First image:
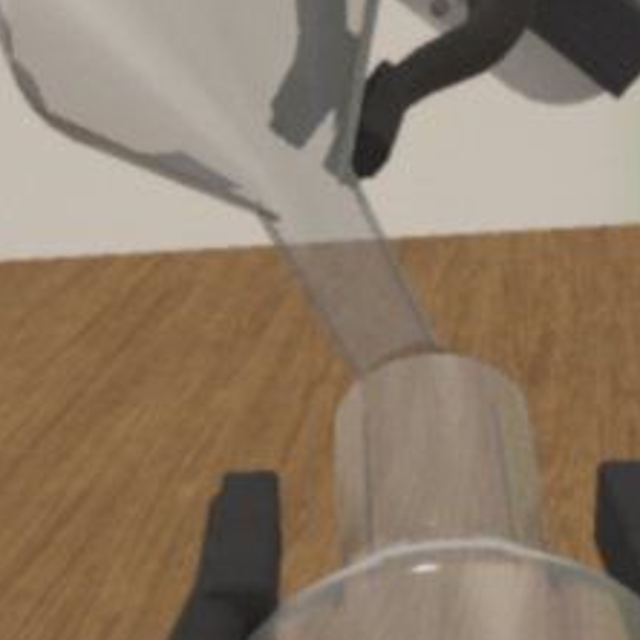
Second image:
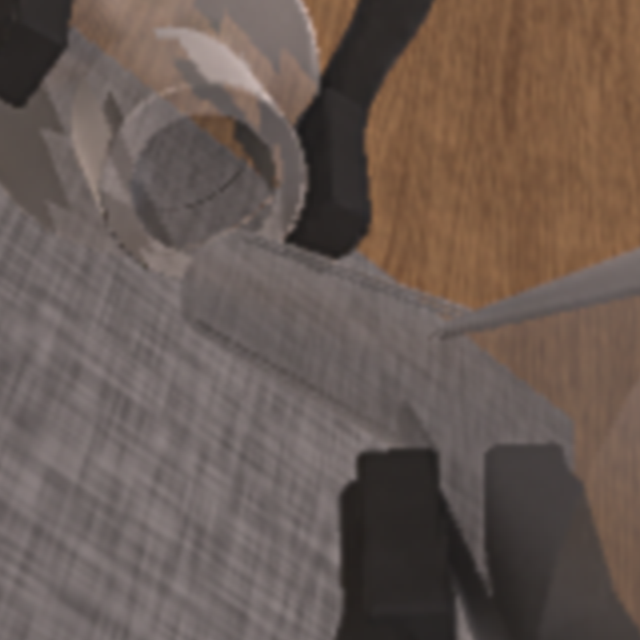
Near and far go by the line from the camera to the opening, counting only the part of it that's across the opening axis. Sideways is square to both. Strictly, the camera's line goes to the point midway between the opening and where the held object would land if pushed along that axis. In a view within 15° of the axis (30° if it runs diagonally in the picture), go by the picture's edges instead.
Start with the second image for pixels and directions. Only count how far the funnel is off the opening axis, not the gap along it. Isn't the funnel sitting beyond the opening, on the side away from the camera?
Yes
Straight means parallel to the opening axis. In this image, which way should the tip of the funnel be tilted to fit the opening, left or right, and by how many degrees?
Right, 24 degrees
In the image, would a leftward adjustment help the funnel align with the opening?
No
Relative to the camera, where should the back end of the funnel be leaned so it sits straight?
Toward the camera
